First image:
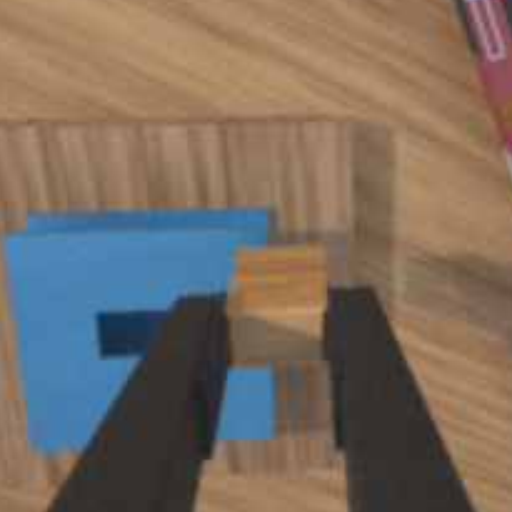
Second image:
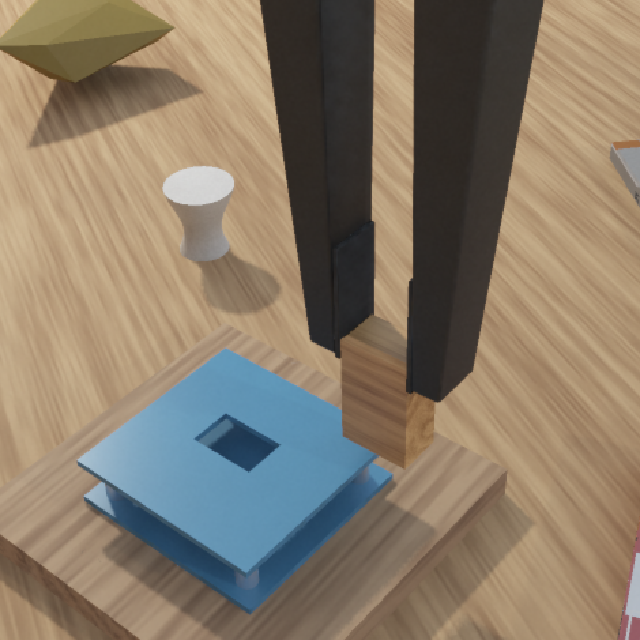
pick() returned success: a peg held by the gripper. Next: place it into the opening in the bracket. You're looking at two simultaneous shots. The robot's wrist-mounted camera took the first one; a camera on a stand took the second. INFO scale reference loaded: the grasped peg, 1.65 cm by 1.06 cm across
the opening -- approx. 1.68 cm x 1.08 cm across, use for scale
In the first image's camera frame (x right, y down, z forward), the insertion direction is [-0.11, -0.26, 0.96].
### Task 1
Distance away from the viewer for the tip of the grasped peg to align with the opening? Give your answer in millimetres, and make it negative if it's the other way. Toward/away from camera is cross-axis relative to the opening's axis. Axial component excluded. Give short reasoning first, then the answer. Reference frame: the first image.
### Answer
The first image: tip at [282, 269], opening at [139, 334]
The second image: tip at [387, 442], opening at [236, 441]
Let g be the gap along the axis, d the offset away from the first image's camera, and s the offset to the right in the first image
s ≈ 24.2 mm
In the first image it looks -20.7 mm out along the axis: 0.5 g + 0.86 d - 0.12 s = -20.7
In the second image it looks -3.0 mm out along the axis: 0.72 g - 0.32 d - 0.61 s = -3.0
Solving: g = 5.7 mm, d = -24.0 mm
Answer: 24.0
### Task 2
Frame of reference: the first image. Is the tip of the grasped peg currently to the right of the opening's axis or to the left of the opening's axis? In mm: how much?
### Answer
Right, 24.2 mm
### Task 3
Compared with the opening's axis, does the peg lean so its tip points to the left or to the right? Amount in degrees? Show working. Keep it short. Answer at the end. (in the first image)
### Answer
Tip at [282, 269]
20 mm back along its center line: [279, 314]
If it were straight, that would be at [279, 314]
The difference has a component of 0.0 px to the right
At about 5.77 px/mm, that's 0.0 / 5.77 = 0.0 mm
Its rear end leans asin(0.0 / 20) = 0° that way
Answer: 0°
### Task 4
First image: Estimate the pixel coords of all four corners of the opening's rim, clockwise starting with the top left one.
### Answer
[94, 312], [178, 309], [182, 356], [99, 360]
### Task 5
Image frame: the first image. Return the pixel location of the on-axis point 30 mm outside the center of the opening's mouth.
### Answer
[102, 419]
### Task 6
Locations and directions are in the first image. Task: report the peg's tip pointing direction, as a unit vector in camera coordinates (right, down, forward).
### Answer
[-0.11, -0.26, 0.96]
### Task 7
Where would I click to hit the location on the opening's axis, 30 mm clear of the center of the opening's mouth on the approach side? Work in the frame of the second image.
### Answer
[228, 339]
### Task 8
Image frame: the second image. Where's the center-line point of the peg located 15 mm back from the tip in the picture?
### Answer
[388, 390]
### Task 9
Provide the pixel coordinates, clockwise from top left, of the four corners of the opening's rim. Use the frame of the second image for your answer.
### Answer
[193, 438], [225, 413], [280, 444], [248, 472]
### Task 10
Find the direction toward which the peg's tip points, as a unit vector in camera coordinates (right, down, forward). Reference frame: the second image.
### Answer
[0.06, 0.80, 0.59]
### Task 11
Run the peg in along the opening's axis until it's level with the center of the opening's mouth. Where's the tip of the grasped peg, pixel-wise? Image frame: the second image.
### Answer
[387, 461]
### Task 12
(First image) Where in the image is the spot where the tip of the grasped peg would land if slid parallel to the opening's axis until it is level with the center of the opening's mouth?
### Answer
[283, 258]
